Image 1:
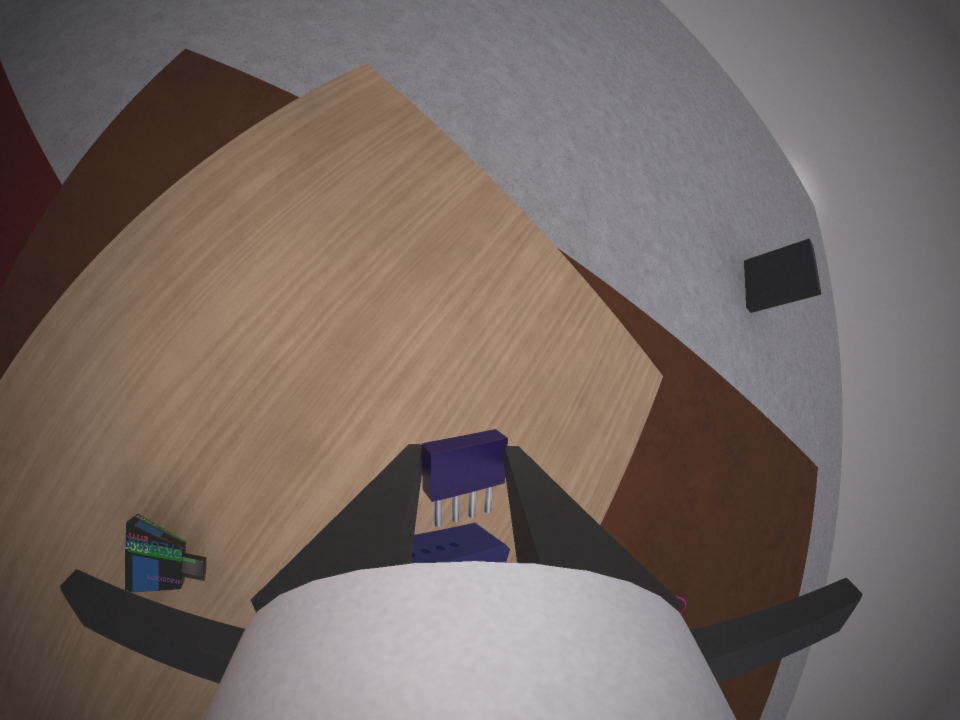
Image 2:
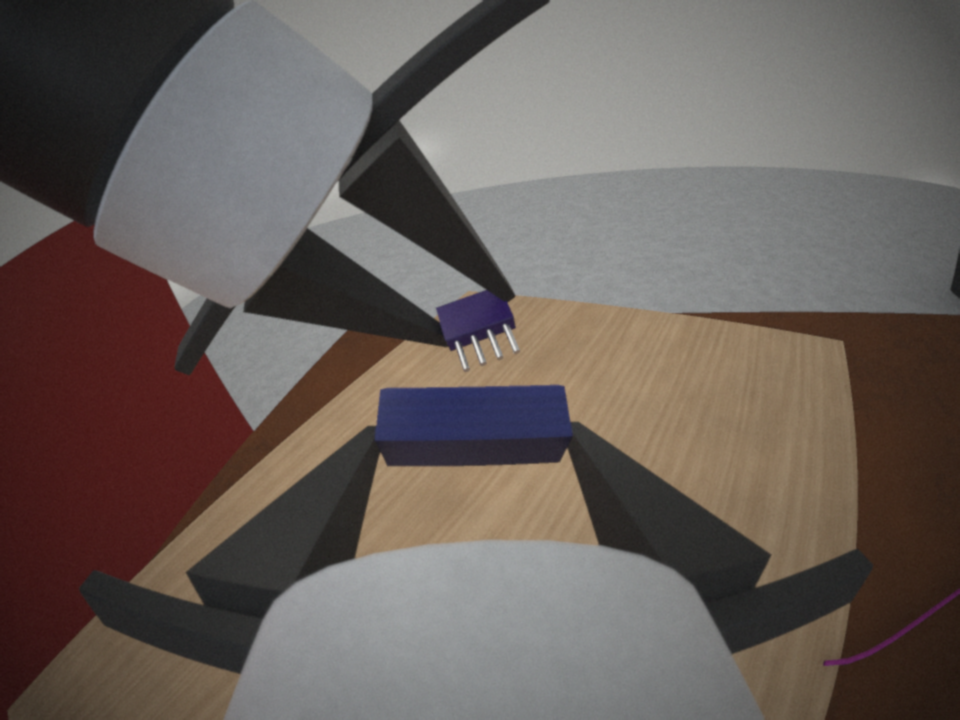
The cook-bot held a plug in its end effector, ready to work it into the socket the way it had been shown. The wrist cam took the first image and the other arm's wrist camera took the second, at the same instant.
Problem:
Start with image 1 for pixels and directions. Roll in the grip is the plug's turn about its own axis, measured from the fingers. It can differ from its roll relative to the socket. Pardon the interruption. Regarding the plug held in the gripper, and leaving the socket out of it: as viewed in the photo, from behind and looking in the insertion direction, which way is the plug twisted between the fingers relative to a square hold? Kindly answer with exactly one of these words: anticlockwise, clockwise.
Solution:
anticlockwise

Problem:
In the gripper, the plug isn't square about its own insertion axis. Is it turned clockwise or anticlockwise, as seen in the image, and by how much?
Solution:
anticlockwise, 27°

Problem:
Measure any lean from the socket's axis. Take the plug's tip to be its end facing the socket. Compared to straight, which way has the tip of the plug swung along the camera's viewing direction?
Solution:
Away from the camera

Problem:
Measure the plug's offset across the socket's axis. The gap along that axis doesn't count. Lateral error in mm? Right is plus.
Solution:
6.3 mm

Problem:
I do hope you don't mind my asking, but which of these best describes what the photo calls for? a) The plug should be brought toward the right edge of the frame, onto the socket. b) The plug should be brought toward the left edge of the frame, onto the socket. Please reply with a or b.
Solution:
b

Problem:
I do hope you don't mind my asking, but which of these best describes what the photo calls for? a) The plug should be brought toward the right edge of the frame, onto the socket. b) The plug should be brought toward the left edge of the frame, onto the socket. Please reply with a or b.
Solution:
b

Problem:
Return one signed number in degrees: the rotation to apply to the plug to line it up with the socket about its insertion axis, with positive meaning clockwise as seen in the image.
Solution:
-12

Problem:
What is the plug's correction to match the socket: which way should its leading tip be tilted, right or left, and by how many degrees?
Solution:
Left, 10 degrees

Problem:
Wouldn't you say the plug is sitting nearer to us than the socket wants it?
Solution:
No

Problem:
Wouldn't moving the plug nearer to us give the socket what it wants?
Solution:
Yes
